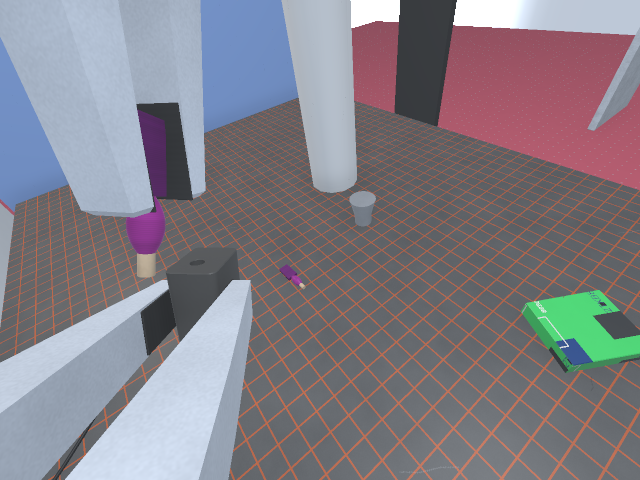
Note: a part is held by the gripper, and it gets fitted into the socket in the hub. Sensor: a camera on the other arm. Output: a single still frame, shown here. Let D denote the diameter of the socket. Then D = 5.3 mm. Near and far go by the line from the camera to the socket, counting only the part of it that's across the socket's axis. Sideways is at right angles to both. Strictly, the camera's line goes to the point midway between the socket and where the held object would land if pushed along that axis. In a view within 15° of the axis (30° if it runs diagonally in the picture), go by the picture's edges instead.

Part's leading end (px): (146, 275)
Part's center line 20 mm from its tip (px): (146, 205)
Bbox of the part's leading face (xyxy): [137, 273, 155, 277]
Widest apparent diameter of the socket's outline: 16 px
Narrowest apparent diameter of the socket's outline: 5 px
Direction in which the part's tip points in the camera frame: [-0.09, 0.98, 0.16]
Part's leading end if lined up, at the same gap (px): (195, 249)
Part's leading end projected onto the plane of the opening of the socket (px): (149, 290)
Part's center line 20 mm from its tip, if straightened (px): (131, 207)

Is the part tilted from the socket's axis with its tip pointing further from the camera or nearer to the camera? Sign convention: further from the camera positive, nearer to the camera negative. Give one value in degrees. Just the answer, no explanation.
-6.2

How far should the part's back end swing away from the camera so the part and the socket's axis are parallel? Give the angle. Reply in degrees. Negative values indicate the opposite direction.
-6.2

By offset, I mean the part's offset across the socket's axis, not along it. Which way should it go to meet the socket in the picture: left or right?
Right

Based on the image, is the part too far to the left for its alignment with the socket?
Yes

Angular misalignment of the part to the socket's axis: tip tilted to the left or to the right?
Left

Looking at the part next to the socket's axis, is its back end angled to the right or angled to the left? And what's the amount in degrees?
9.9 deg right

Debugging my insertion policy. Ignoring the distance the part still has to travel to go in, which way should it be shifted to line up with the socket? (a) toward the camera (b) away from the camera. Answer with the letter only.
b

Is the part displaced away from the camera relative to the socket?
No
